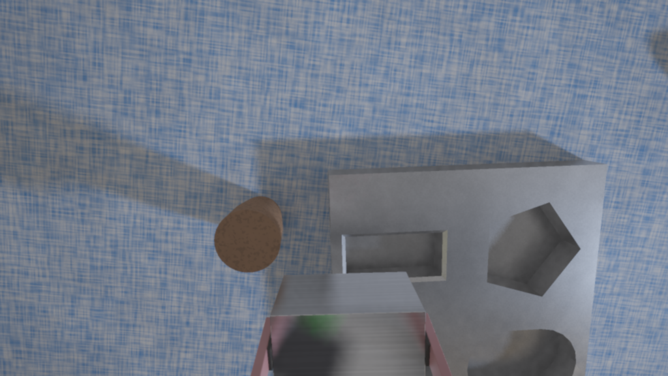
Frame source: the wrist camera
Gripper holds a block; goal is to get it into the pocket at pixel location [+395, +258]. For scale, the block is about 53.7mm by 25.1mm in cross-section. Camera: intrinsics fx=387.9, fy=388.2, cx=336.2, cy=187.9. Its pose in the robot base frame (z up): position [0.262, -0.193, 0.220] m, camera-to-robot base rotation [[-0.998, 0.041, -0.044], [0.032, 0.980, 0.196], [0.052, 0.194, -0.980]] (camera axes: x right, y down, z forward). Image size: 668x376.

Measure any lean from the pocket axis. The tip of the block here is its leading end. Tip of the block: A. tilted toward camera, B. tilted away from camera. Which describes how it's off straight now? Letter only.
B
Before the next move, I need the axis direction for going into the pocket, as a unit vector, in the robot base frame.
[0.00, 0.00, -1.00]
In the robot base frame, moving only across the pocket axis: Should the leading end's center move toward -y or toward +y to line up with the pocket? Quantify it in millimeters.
-y, 1.7 mm
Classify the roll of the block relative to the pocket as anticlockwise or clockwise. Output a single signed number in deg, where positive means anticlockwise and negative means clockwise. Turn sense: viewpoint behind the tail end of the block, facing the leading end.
0
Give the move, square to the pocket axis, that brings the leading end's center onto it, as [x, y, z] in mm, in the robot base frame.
[-30.6, -1.7, 0.0]
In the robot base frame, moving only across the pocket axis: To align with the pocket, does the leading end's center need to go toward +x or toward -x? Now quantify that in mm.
-x, 30.6 mm
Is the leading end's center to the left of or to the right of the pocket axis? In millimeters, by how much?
Left, 29.8 mm
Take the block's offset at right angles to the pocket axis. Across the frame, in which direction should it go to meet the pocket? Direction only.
right
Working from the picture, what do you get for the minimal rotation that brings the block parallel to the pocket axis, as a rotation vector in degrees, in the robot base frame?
[-2, -3, 0]
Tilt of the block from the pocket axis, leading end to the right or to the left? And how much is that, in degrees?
Right, 2°
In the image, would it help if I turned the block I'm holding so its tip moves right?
No
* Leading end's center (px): [345, 300]
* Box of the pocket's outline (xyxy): [345, 233, 443, 282]
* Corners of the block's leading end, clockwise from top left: [284, 274], [405, 271], [405, 324], [286, 328]
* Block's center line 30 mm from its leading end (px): [347, 335]
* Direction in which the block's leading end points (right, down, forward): [0.00, -0.15, 0.99]
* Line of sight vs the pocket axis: 24°
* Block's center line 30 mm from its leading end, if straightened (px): [351, 338]
